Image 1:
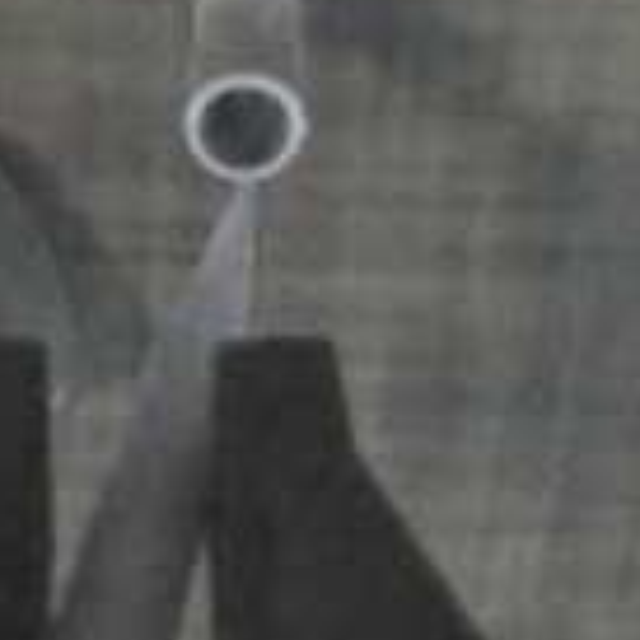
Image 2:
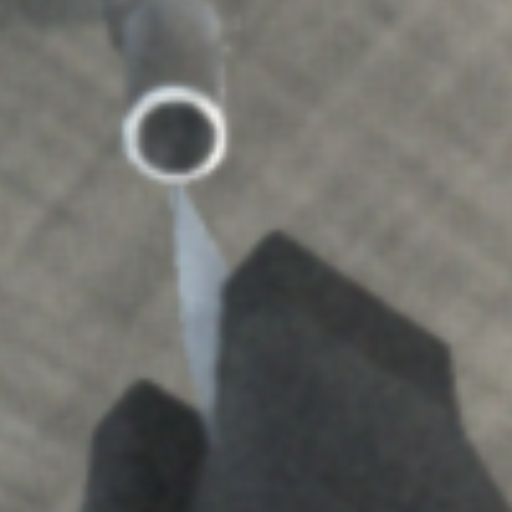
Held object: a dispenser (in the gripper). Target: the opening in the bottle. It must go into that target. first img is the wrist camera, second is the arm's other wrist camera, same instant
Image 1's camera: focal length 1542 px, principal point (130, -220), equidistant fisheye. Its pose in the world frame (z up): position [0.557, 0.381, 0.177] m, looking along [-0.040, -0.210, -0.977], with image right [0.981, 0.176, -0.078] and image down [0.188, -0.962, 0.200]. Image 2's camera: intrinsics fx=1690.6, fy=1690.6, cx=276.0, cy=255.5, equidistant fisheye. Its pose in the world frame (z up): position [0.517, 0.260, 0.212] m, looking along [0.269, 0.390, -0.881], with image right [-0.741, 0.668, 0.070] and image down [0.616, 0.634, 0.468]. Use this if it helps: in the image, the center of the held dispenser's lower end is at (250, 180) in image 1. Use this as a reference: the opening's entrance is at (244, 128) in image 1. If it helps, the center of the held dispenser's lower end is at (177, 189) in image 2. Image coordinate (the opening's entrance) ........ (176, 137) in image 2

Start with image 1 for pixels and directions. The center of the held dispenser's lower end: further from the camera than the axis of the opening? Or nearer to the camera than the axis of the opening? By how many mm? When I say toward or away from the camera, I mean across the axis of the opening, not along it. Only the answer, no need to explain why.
Nearer, 0.3 mm
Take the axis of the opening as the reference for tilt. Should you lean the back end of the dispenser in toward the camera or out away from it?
away
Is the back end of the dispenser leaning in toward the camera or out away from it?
toward
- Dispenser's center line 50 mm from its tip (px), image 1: (157, 497)
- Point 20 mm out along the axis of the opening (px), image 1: (242, 223)
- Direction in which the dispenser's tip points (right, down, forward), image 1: [0.18, -0.16, 0.97]
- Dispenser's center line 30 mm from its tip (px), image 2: (215, 313)
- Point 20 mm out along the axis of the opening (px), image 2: (179, 217)
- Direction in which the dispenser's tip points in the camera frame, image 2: [-0.17, -0.41, 0.90]
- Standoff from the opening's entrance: 12.2 mm
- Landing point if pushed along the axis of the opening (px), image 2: (175, 143)
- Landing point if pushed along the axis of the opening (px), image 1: (250, 126)
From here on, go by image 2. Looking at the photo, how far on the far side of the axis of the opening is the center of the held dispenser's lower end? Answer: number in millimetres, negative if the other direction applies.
+0.7
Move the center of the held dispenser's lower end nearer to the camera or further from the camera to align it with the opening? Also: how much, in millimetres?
Nearer, 0.7 mm
